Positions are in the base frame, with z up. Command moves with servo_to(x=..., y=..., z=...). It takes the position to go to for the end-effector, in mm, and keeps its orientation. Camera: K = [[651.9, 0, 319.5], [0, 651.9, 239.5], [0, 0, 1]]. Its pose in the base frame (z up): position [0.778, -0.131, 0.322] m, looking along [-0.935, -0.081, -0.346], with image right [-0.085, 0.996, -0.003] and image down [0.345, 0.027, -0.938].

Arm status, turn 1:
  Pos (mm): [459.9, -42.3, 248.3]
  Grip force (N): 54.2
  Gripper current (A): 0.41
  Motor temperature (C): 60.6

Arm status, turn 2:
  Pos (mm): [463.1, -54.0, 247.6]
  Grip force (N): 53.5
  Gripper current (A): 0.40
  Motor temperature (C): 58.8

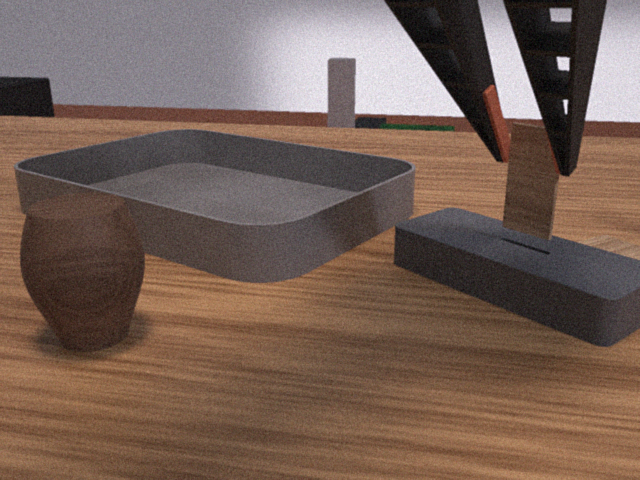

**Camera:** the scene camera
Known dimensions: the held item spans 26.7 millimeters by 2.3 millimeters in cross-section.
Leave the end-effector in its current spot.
servo_to(x=463.1, y=-54.0, z=247.6)
